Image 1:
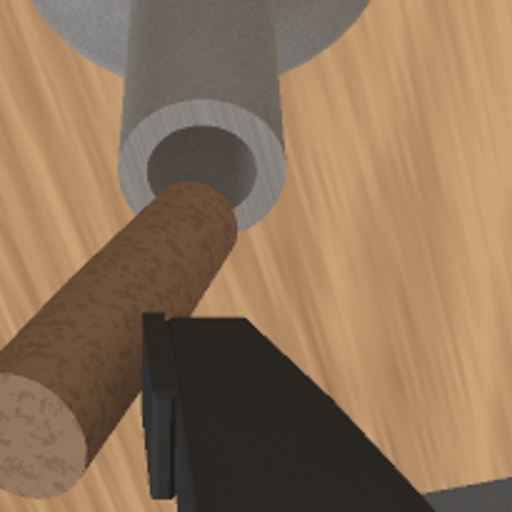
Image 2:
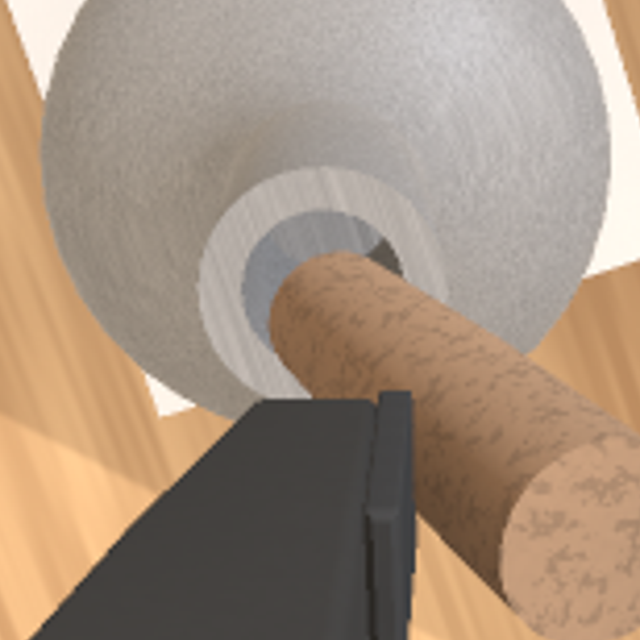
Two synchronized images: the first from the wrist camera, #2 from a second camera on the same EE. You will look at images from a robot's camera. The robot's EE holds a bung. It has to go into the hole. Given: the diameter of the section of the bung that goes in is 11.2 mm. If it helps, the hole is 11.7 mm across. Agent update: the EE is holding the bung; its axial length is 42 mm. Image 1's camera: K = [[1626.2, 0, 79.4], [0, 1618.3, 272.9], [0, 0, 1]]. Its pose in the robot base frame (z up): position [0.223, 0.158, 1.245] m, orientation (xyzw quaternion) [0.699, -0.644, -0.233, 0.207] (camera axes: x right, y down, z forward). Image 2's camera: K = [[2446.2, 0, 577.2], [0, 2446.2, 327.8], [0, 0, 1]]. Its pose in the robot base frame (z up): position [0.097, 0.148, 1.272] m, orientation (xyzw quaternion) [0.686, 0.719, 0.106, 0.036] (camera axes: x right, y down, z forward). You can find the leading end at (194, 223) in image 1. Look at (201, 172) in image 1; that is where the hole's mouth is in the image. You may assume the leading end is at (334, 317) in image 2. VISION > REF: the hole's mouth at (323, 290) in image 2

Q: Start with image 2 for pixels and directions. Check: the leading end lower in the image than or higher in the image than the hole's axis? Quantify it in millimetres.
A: 0.0 mm
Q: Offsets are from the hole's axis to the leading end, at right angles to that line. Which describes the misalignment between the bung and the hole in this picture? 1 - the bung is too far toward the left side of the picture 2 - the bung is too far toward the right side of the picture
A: 2
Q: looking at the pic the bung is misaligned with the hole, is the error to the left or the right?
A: to the right
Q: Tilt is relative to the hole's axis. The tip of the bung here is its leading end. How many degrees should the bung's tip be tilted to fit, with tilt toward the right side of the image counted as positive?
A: 20°
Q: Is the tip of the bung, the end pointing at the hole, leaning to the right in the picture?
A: No
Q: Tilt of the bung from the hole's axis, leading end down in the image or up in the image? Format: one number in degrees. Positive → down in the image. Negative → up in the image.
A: -7
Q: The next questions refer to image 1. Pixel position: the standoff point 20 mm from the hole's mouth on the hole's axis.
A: (202, 283)
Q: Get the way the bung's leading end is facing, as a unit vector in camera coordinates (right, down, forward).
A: [0.40, -0.44, 0.80]
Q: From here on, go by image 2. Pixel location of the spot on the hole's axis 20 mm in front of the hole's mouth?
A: (321, 348)
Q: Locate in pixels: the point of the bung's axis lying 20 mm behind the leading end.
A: (447, 413)
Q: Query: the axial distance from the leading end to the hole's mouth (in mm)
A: 9.8
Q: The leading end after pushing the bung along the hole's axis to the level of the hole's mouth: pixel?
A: (334, 290)
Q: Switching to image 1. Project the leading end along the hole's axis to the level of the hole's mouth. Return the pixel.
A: (194, 171)
